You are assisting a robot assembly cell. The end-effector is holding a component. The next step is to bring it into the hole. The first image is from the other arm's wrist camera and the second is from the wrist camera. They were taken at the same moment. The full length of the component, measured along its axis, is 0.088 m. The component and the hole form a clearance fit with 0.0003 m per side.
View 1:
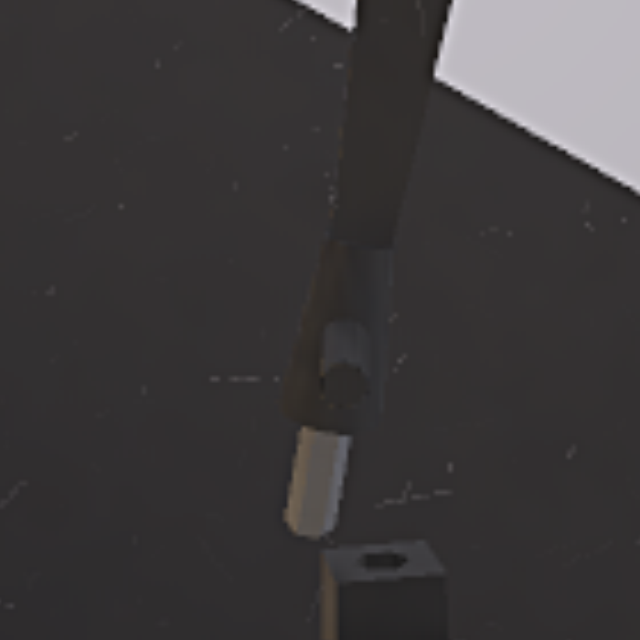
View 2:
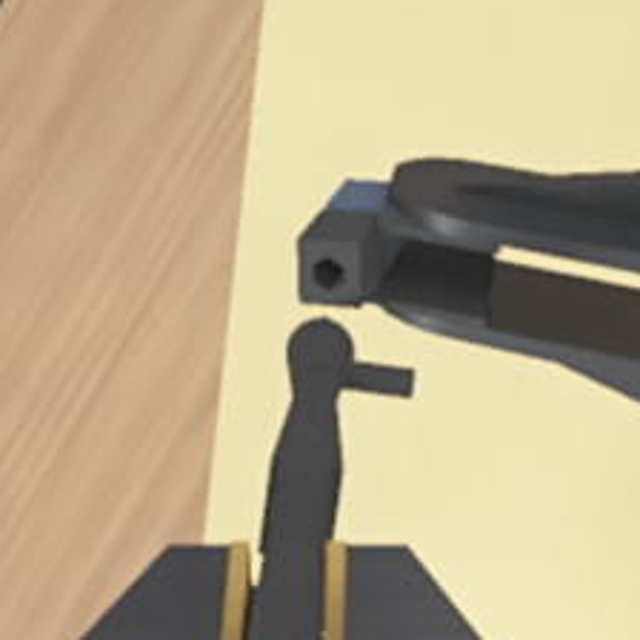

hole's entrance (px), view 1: (382, 561)
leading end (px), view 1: (309, 526)
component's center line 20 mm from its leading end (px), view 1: (352, 280)
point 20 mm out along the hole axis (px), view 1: (376, 298)
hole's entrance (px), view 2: (328, 274)
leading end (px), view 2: (323, 328)
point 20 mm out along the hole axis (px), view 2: (276, 344)
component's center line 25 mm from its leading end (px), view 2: (314, 395)
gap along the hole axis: 3.1 mm
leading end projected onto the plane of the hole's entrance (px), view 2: (330, 318)
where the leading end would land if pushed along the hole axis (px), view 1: (309, 568)

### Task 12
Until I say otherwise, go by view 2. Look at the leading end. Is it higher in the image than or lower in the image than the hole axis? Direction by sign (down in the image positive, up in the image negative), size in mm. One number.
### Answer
5.7

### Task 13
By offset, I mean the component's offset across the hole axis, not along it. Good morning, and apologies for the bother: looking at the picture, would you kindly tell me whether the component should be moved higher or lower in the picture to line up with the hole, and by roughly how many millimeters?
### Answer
Higher, by 5.7 mm

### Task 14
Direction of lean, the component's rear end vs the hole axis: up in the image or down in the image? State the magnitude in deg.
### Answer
up, 9 deg

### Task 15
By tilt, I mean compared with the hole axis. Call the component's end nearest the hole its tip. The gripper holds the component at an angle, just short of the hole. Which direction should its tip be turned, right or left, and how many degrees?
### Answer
Right, 14 degrees

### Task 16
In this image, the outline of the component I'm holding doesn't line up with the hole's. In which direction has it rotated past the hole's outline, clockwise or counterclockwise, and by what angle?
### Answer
Clockwise, 8°.

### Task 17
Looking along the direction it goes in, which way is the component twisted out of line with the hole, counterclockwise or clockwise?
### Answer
It's twisted 8° clockwise out of line.
